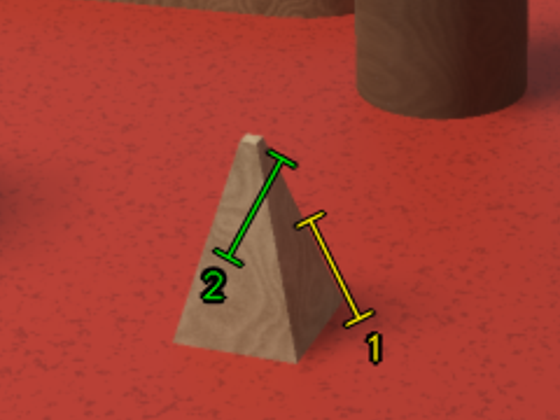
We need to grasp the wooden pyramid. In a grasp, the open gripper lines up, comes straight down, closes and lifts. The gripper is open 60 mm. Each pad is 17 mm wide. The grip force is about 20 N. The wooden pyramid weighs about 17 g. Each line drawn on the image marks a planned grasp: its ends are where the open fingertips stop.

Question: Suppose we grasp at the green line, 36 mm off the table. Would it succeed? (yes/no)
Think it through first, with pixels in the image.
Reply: Open fingertips: (228, 257) and (281, 158)
Way in: clear.
The fingers overlap it by 20 mm from their tips.
Width at the pads: 17 mm
Once gripped, the pads press on it about 15° from head-on.
Weight: about 17 g
Center of mass: (257, 270), 0 mm horizontally from the middle of where it's gripped
The pads can hold that.
Answer: yes
